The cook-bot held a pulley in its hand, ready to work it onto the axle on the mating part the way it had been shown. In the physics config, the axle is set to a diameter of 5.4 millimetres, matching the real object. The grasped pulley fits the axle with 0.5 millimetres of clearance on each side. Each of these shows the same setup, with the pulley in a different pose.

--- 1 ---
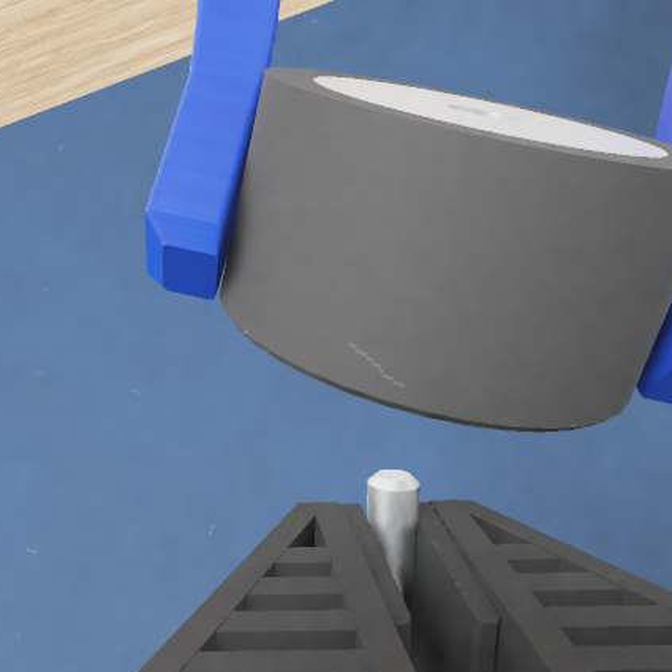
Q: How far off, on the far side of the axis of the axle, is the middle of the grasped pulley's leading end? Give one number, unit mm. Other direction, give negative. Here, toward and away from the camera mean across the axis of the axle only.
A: -4.6
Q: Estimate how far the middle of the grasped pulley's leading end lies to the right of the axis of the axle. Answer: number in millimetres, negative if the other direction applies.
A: 1.4
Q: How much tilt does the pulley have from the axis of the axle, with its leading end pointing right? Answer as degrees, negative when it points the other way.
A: -13.0
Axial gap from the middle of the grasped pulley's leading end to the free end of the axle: 15.8 mm

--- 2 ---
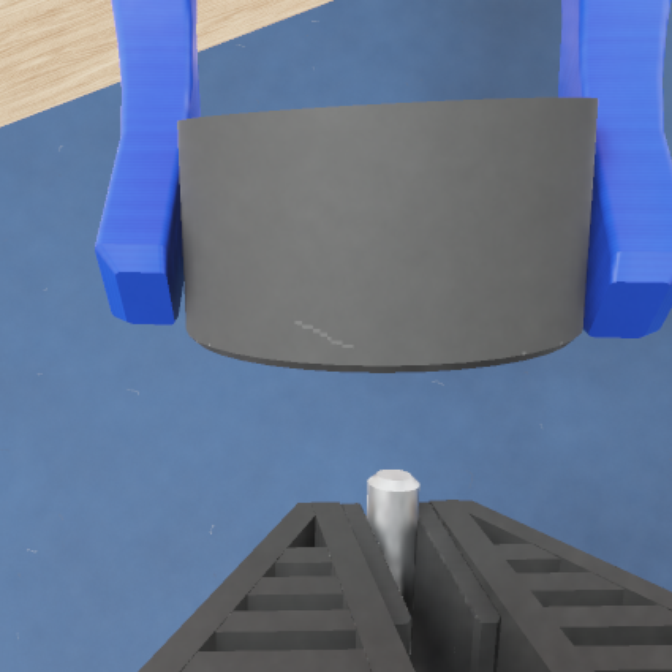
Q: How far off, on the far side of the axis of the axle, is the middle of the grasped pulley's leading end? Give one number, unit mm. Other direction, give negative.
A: 0.1
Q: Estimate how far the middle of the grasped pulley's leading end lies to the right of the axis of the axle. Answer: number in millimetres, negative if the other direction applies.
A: -2.5
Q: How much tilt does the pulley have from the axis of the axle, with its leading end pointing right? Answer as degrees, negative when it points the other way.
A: 1.6
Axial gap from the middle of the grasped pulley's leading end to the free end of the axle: 15.8 mm

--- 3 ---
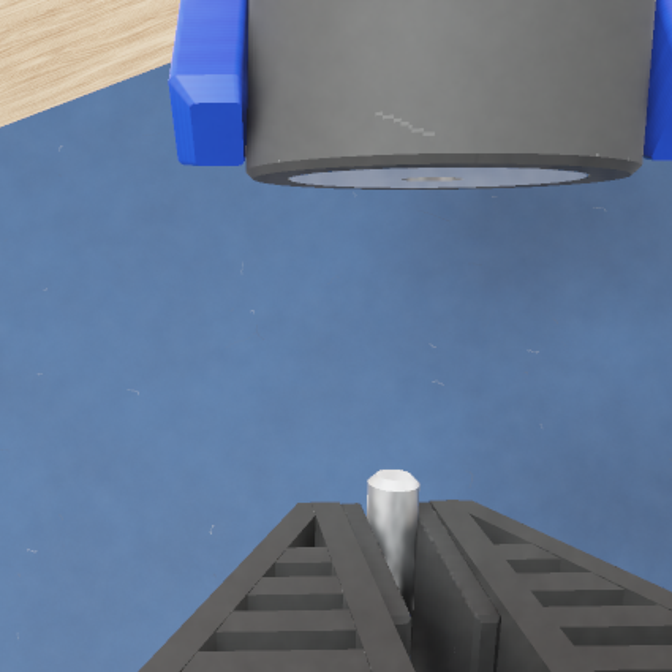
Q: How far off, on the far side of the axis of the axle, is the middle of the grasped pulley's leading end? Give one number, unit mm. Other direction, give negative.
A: 6.5
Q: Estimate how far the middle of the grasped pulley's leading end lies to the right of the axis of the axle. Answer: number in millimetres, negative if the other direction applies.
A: 2.4
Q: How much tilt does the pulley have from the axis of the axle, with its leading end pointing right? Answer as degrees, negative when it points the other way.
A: 0.2
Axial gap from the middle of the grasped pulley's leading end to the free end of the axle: 30.8 mm

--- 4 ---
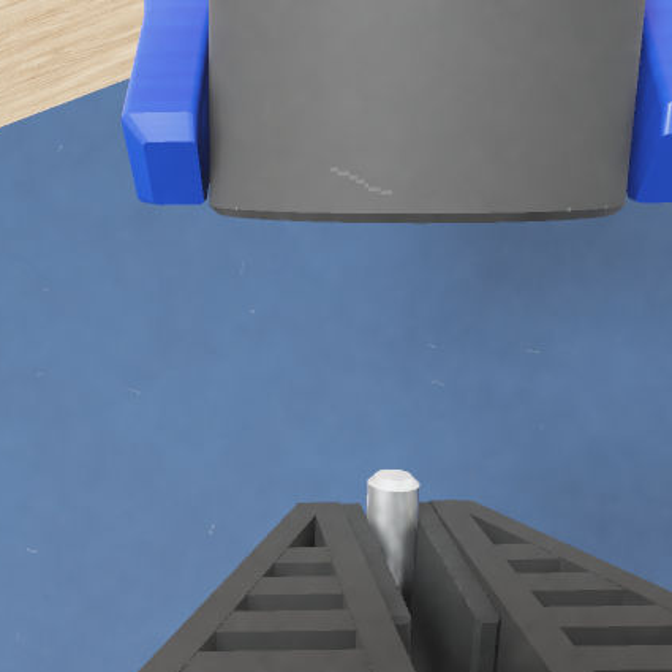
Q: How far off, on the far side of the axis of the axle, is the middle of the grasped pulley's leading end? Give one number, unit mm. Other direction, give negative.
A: 0.0
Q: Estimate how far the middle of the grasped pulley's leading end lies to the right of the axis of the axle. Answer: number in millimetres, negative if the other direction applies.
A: 0.0
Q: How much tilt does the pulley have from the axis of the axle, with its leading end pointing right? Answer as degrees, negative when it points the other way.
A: 0.0
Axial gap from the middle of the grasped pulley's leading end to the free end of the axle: 27.8 mm

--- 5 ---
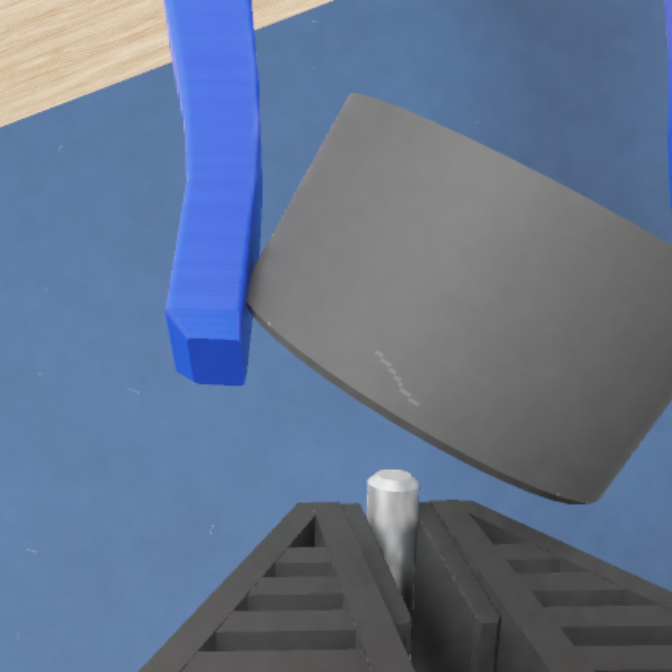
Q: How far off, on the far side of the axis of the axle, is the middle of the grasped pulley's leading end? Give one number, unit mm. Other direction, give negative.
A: -4.2
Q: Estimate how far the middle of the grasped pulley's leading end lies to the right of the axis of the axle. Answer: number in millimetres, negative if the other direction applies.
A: 1.3
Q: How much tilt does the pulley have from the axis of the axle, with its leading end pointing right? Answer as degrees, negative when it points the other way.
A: -28.4
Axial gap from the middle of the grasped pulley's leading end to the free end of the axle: 10.5 mm

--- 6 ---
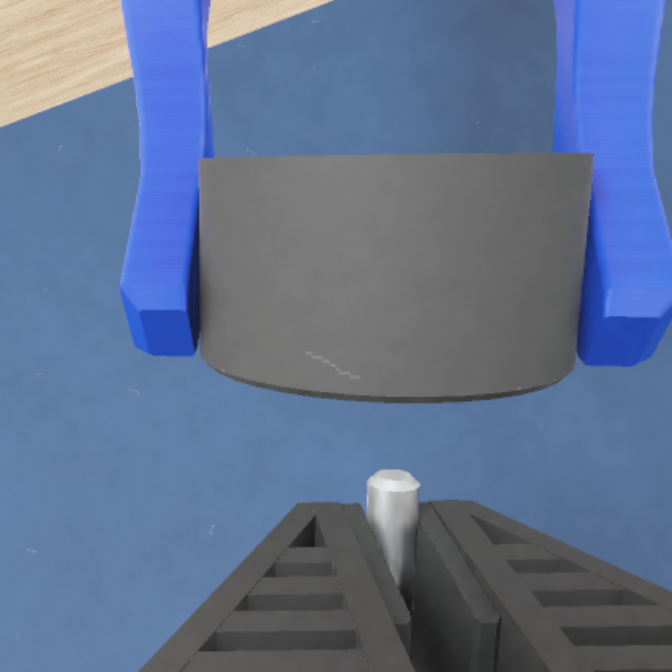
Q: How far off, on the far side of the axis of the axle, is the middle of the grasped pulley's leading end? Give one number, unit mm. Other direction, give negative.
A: 4.7
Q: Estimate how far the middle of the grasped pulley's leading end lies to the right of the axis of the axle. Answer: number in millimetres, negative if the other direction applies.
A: -2.1
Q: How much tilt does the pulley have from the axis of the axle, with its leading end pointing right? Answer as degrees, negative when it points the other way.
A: 0.0
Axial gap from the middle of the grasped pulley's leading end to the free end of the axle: 11.6 mm

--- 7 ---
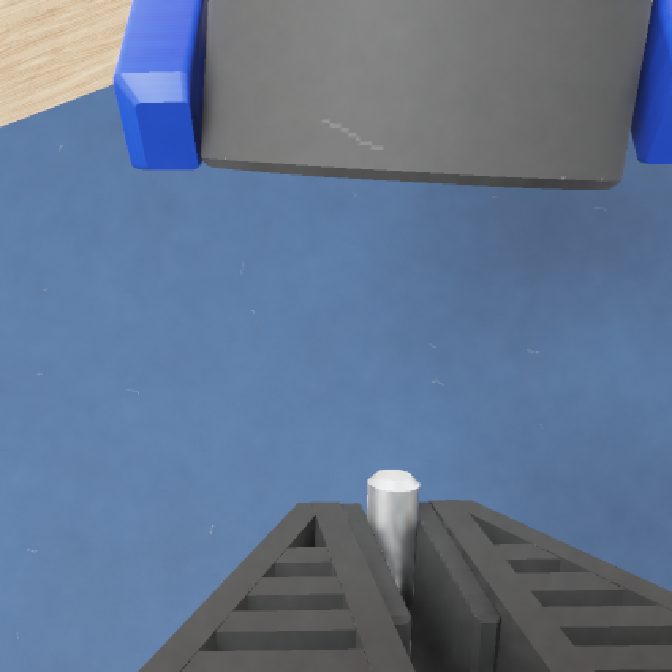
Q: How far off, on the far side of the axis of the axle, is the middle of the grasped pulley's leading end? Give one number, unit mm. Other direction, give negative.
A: -1.4
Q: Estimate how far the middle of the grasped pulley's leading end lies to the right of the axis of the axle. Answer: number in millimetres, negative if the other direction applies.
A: -0.8
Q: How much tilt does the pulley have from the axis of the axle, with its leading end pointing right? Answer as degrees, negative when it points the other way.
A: -3.8
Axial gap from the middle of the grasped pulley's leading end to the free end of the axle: 31.2 mm

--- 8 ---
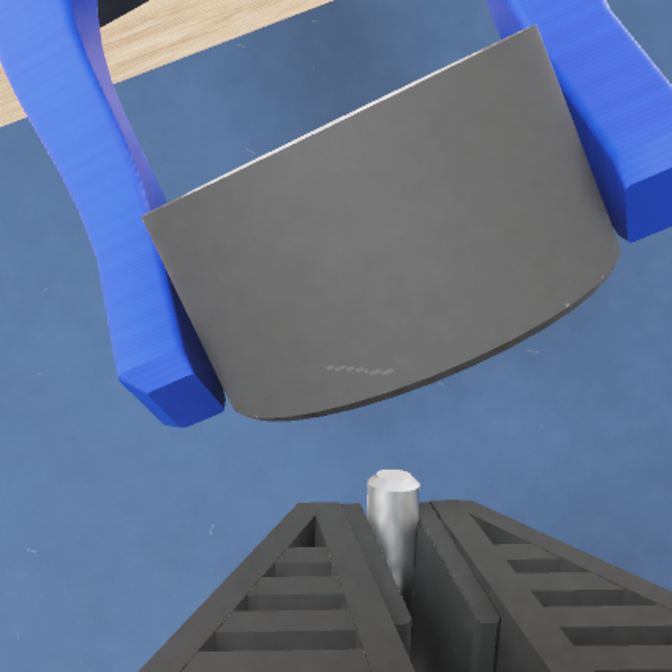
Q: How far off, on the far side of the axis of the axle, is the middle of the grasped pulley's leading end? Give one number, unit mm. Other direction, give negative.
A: -3.0
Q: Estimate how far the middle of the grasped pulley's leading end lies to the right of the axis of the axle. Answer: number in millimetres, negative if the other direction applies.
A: 1.3
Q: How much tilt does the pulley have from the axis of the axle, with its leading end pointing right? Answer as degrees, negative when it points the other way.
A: 24.5
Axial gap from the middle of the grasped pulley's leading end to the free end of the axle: 16.4 mm
